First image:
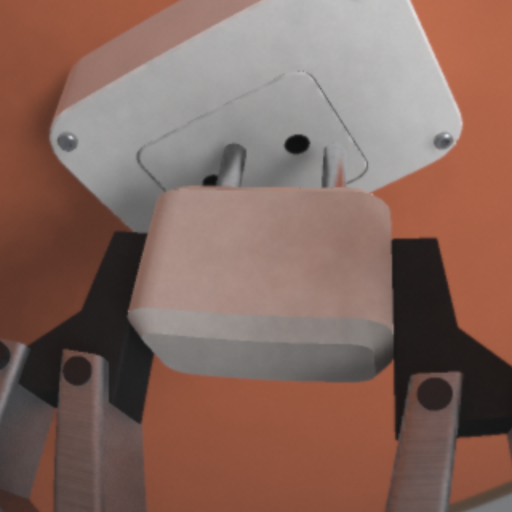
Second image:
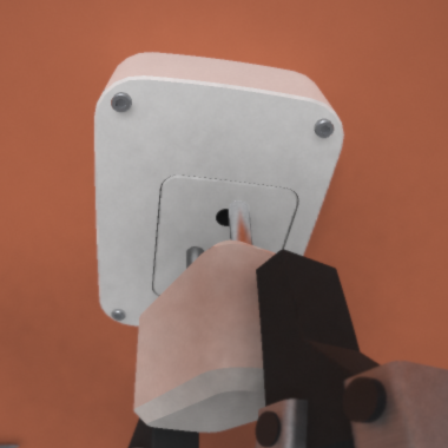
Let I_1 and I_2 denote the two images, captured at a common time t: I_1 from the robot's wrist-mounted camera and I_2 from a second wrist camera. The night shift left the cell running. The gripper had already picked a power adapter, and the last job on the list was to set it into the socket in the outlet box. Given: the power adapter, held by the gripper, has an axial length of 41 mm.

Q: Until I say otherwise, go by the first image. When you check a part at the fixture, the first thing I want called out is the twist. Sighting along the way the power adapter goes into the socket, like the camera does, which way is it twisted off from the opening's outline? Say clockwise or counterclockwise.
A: clockwise

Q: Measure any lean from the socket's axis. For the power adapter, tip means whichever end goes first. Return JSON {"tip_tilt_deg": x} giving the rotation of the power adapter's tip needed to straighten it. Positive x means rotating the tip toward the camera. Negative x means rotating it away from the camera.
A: {"tip_tilt_deg": -8}

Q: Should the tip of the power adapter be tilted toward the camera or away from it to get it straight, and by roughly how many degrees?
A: Away from the camera, 8°

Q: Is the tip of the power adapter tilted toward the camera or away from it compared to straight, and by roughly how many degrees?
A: Toward the camera, 8°

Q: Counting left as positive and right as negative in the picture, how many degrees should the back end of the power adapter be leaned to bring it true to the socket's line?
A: -13°

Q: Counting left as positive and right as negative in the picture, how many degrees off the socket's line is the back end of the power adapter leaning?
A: 13°

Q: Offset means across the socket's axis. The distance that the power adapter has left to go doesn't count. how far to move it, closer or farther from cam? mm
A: farther, 5.4 mm

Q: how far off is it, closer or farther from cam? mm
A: closer, 5.4 mm

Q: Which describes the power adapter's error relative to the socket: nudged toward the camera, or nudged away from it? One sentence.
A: It's nudged toward the camera.

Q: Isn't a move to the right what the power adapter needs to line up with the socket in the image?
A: No

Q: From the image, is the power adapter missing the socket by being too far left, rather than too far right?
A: No

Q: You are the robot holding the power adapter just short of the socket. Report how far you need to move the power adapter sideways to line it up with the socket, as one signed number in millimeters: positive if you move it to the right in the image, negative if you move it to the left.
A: -6.1 mm
